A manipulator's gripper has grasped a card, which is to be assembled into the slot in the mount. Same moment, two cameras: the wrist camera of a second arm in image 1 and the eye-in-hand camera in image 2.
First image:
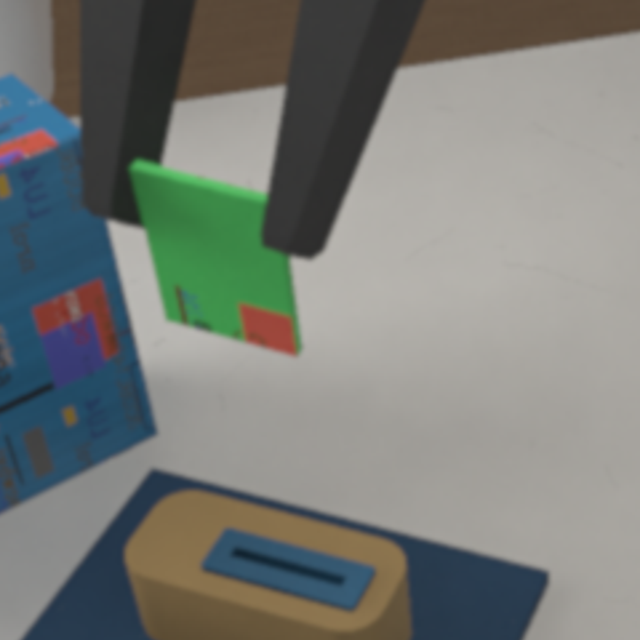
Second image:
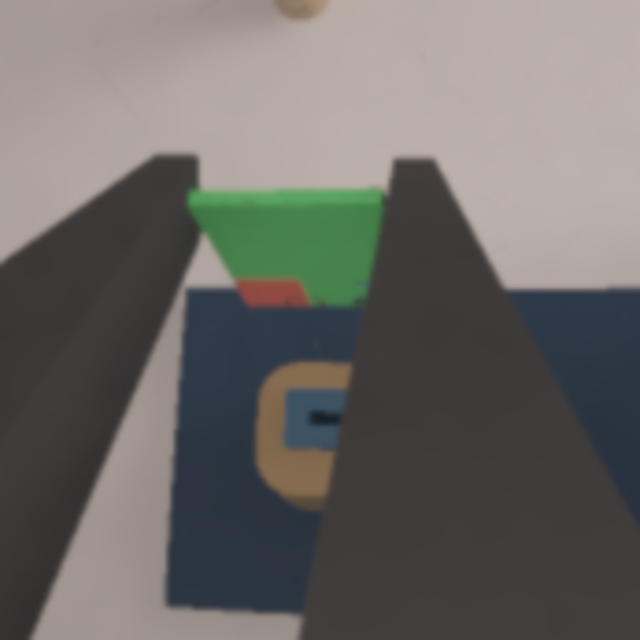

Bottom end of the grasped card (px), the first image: (233, 335)
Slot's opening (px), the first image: (287, 566)
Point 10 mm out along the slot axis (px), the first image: (281, 531)
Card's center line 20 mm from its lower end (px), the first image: (216, 243)
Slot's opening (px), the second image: (375, 419)
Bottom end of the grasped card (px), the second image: (331, 298)
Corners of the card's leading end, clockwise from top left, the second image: (249, 292), (415, 290), (415, 304), (248, 305)
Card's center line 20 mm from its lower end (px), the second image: (302, 238)
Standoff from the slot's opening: 61.6 mm
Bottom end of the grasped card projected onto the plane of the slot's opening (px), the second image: (373, 392)
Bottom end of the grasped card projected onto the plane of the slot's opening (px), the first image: (278, 584)
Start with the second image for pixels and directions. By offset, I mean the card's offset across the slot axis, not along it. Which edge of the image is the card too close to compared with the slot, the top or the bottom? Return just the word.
top
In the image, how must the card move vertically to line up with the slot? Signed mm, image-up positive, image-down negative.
-5.0 mm
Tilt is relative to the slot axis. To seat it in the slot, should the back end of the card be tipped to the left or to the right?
right
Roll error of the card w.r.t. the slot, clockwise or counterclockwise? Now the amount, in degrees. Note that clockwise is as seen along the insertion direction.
0°
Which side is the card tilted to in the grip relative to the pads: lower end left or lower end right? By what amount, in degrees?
5° right
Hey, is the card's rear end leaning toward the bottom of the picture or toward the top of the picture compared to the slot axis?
Up
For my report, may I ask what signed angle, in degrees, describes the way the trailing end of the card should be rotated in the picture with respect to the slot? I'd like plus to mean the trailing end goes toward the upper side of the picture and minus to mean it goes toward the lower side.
-6°
